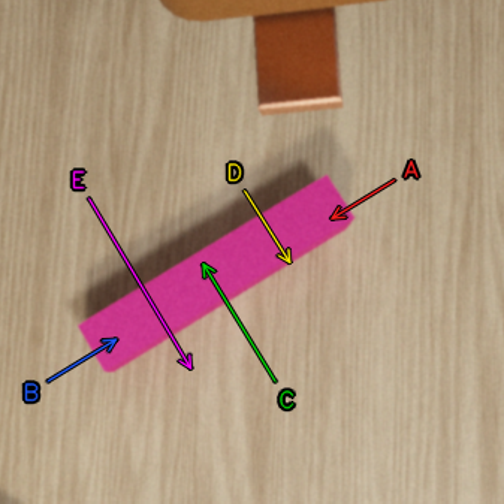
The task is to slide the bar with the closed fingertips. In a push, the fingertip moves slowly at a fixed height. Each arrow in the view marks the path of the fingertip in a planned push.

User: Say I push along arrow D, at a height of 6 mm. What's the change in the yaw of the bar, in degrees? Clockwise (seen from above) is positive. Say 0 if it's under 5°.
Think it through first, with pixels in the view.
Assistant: The push goes from (244, 190) to (289, 262).
In the view, it goes mostly down.
The center of mass is at (218, 275).
The push's line passes right of the center of mass.
Pushing down, right of the center of mass, turns it clockwise.
Answer: 27
